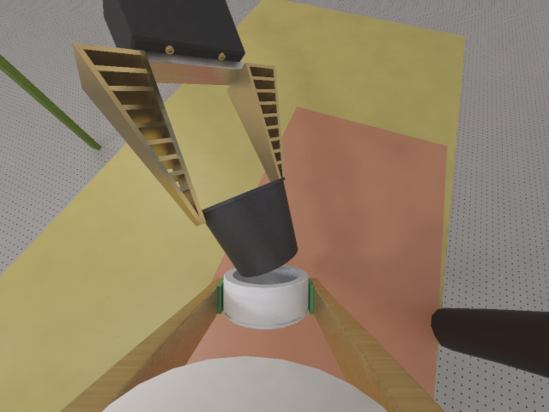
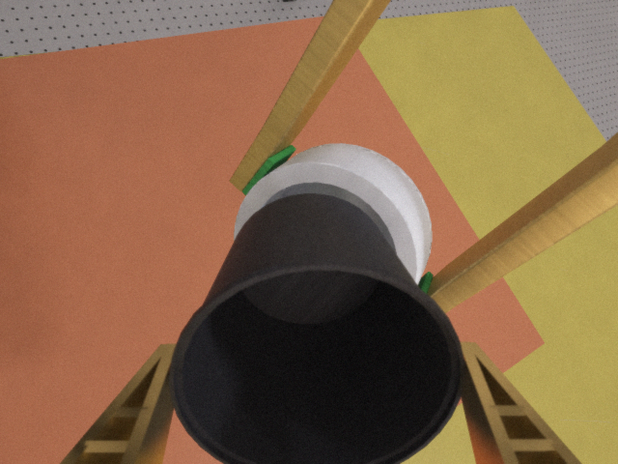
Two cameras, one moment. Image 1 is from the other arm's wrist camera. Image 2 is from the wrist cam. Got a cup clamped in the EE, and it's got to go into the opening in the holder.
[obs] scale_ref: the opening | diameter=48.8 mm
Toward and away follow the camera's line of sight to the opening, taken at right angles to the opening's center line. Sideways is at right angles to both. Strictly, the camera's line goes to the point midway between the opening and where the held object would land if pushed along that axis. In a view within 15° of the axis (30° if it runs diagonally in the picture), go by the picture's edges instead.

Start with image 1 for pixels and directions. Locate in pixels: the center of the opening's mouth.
(266, 273)

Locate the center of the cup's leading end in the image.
(268, 259)

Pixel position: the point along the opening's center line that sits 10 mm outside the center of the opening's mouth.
(266, 259)

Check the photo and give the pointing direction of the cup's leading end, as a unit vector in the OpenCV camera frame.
[0.37, 0.92, 0.11]

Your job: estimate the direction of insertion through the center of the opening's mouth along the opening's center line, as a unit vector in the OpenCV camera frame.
[-0.01, 1.00, -0.03]

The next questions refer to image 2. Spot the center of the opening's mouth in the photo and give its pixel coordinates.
(320, 257)

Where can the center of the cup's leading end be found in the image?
(309, 263)

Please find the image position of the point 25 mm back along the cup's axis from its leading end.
(312, 315)

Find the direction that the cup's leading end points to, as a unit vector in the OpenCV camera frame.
[-0.04, -0.50, 0.87]

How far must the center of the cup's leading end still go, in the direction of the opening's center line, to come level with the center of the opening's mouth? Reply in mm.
11 mm

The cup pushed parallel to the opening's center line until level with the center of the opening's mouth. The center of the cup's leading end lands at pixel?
(321, 248)

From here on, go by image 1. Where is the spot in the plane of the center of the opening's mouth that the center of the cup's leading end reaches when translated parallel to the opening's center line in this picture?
(268, 274)

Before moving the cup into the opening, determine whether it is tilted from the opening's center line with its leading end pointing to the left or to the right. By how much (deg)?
22 deg right

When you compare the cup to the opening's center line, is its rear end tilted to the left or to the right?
left

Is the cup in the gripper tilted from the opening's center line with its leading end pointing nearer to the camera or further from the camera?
further

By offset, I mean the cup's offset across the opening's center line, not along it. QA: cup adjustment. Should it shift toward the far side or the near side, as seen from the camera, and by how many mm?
Far side, 3 mm

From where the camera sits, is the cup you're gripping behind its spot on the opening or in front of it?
In front

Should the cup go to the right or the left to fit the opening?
It should go to the left.

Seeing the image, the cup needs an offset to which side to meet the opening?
The left
